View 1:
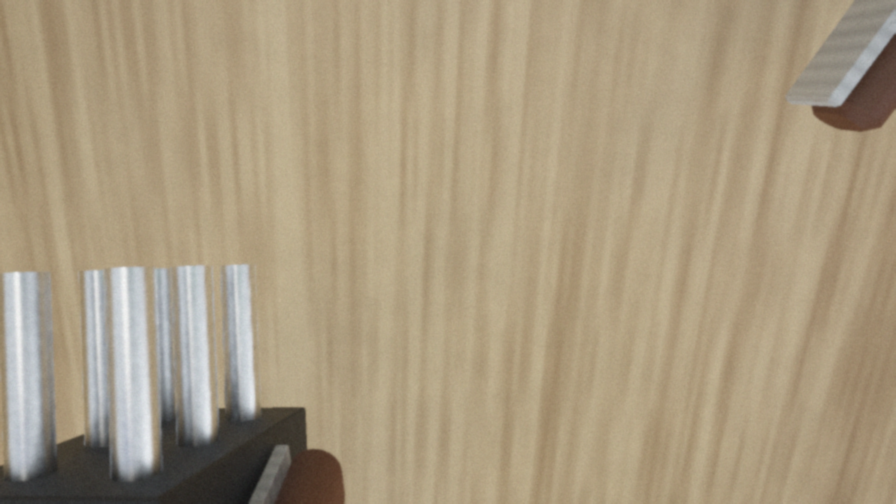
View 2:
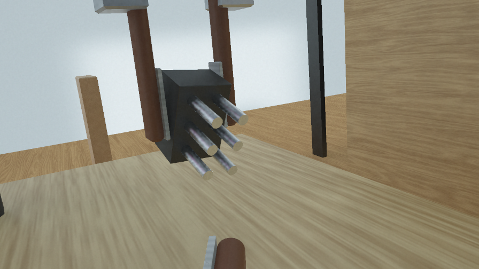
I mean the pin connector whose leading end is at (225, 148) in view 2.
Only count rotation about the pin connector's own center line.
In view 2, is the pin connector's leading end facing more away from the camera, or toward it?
toward

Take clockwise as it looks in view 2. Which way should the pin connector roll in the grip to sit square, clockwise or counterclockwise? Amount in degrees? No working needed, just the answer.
counterclockwise, 6 degrees

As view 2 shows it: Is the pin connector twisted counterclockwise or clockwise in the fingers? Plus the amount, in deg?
clockwise, 6 degrees

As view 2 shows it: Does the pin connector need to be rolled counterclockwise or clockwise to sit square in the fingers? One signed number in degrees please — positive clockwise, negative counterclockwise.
-6
